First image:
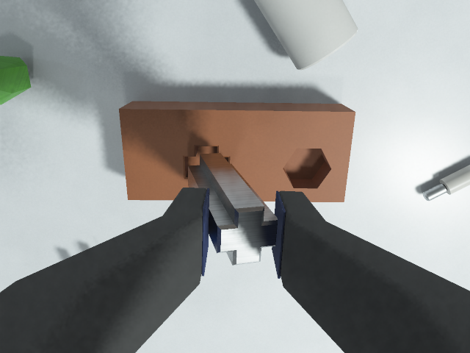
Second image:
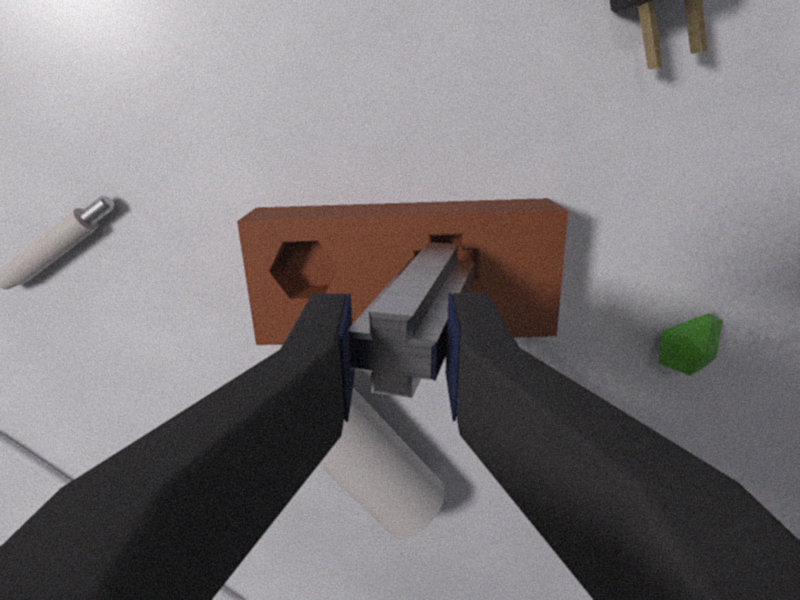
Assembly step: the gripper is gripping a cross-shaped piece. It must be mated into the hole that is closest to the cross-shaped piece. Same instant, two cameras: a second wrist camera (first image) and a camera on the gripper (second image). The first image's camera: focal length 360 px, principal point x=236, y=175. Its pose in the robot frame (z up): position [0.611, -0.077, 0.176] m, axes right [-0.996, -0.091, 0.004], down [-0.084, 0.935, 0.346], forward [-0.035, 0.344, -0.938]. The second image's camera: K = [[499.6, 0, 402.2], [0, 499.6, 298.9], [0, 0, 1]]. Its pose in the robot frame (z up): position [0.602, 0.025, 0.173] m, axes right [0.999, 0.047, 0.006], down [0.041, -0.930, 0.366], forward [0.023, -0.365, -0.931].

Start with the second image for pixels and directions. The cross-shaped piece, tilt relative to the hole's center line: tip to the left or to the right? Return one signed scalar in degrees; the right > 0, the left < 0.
15

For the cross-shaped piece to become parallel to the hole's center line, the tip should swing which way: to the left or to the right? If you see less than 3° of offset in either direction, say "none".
left

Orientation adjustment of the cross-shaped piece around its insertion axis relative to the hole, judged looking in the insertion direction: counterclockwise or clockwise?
counterclockwise

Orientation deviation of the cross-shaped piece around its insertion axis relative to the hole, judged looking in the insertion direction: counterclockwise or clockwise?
clockwise

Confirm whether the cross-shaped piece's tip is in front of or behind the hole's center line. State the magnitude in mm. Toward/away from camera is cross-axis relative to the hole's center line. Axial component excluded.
in front, 1 mm

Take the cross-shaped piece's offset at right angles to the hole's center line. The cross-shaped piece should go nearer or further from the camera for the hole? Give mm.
Further, 1 mm.
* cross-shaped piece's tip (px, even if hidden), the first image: x=209, y=173
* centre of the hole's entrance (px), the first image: x=206, y=167
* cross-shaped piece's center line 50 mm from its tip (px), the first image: x=243, y=228
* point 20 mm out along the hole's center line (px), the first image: x=203, y=184
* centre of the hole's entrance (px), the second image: x=446, y=265
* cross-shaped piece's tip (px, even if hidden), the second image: x=443, y=272
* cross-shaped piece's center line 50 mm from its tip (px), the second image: x=397, y=344
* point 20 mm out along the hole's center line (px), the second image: x=453, y=287
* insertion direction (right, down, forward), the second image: [-0.01, -0.37, 0.93]
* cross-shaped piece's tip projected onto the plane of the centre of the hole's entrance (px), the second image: x=441, y=265
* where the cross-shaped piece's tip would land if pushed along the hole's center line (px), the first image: x=210, y=168
